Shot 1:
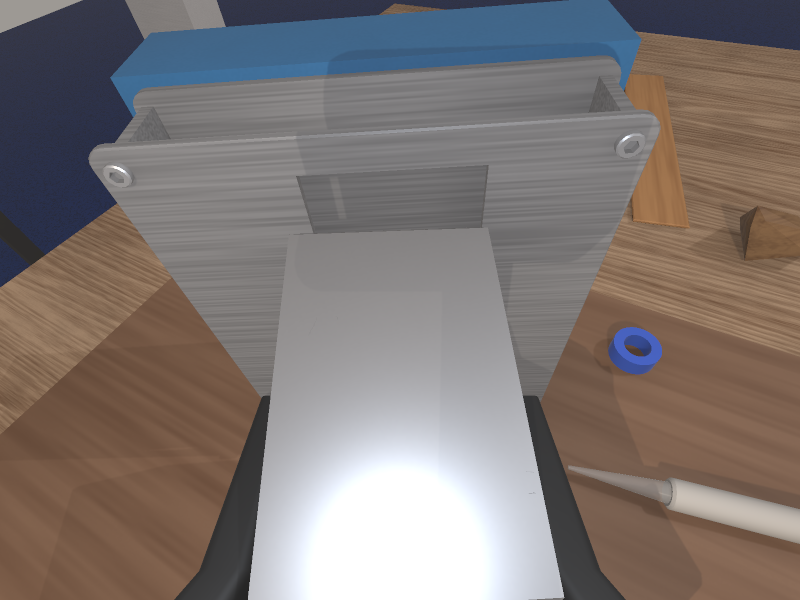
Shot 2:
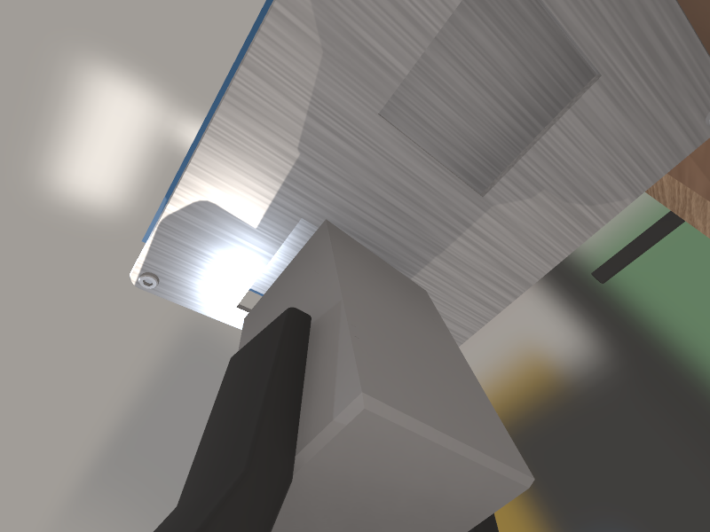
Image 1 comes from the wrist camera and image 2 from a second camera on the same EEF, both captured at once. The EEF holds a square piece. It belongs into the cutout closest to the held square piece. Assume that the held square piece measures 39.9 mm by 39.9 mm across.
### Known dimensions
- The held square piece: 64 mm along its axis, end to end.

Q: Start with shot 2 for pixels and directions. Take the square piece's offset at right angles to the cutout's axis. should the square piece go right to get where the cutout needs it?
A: no

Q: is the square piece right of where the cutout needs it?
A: yes

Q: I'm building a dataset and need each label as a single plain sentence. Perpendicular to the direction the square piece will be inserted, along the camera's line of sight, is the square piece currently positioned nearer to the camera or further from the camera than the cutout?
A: It is positioned nearer to the camera.

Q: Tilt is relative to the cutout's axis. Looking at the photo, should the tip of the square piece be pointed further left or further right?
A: It should be pointed further right.

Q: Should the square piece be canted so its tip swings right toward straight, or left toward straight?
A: Right

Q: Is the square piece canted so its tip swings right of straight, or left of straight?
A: Left

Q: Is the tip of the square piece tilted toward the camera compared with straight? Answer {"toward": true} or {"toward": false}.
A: {"toward": false}

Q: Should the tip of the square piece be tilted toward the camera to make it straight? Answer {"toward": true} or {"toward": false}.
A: {"toward": true}

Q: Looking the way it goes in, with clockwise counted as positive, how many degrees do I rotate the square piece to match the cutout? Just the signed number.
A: -4
